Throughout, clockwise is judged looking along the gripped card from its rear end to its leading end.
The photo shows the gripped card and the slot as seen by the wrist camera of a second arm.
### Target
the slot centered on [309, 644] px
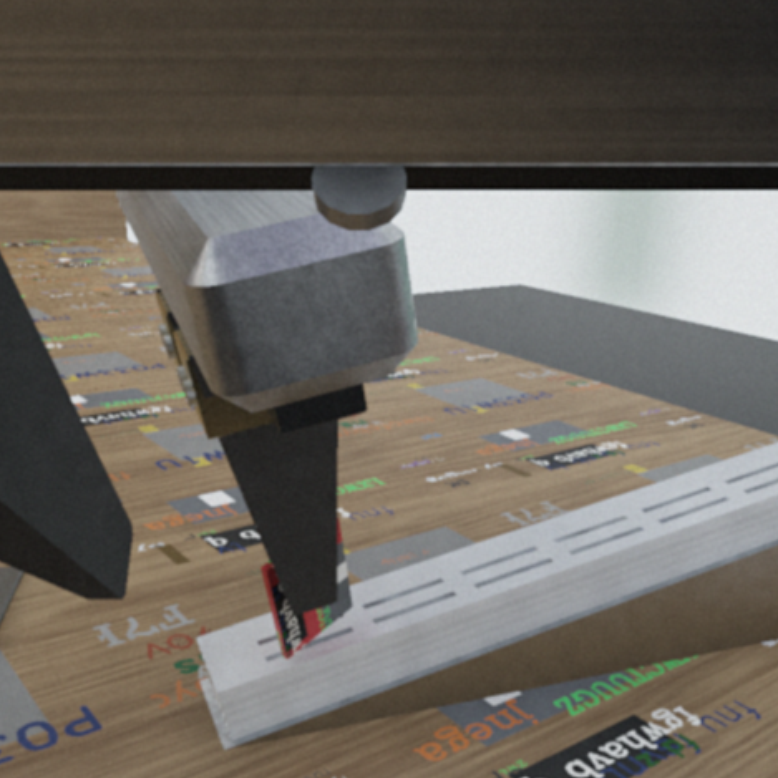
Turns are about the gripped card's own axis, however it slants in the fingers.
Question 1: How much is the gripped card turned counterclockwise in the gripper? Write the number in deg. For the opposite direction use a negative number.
+27
